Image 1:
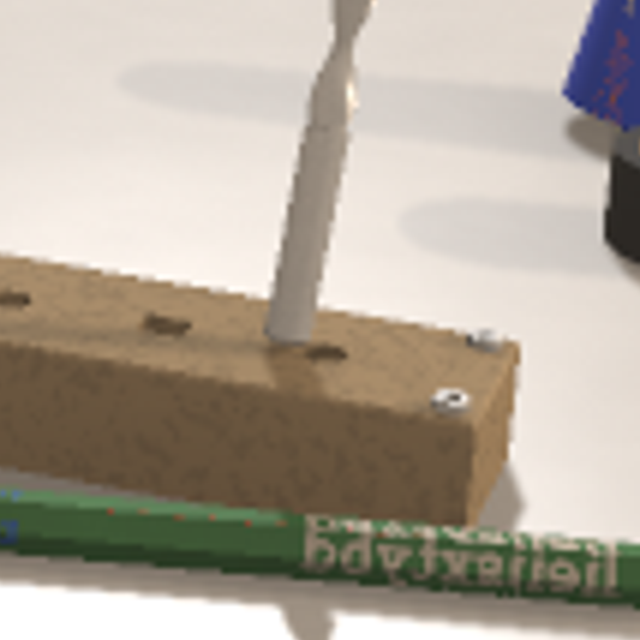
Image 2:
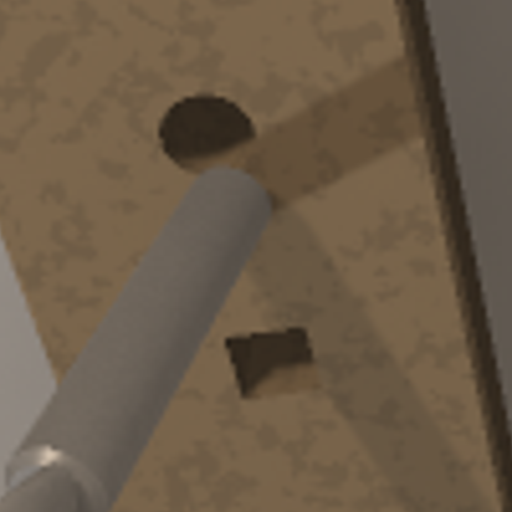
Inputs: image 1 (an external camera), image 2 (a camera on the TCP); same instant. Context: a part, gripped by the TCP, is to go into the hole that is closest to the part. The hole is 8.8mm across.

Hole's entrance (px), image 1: (322, 353)
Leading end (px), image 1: (285, 341)
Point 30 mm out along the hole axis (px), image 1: (341, 181)
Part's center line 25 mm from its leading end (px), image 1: (314, 193)
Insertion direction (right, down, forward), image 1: [-0.11, 0.98, 0.15]
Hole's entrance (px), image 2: (207, 136)
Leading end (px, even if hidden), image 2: (233, 198)
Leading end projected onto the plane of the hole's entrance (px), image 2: (235, 189)
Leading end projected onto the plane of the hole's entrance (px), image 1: (285, 349)

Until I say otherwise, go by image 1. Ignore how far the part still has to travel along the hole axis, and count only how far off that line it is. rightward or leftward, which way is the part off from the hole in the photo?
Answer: leftward

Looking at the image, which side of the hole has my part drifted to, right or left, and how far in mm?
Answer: Left, 6.3 mm

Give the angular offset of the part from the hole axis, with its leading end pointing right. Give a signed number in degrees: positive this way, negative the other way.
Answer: -5

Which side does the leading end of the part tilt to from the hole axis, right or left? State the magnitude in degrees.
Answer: 5° left

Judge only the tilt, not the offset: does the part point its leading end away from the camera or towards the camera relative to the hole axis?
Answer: Towards

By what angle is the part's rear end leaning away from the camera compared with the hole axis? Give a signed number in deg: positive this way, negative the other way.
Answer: 12
